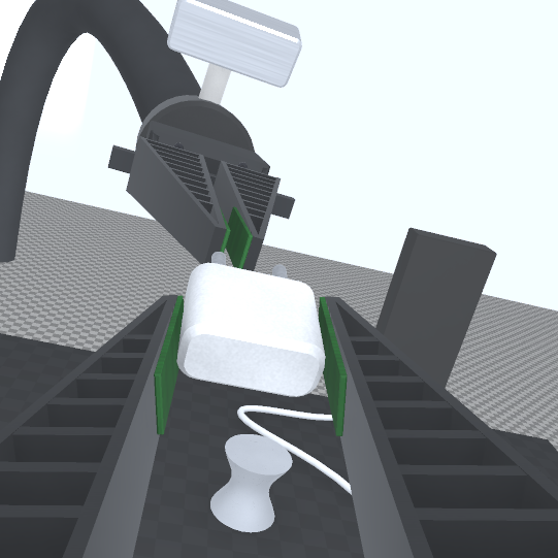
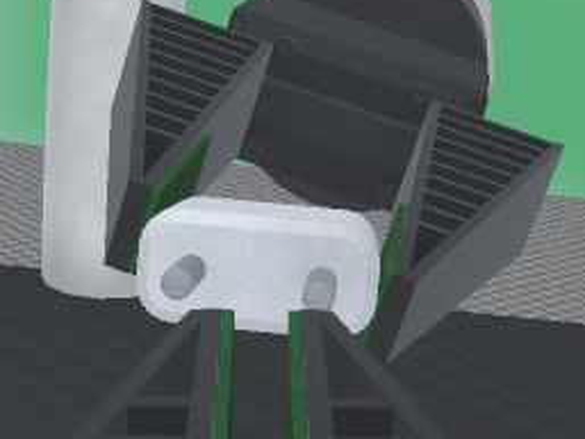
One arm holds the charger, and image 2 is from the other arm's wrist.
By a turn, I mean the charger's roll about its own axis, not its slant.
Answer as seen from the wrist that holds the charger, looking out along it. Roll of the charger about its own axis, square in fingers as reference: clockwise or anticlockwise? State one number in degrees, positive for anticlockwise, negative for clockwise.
-14
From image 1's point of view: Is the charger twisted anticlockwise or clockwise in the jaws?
clockwise
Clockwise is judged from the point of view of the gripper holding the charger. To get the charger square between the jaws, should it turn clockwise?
no
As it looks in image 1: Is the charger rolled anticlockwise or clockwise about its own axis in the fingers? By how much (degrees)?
clockwise, 14 degrees
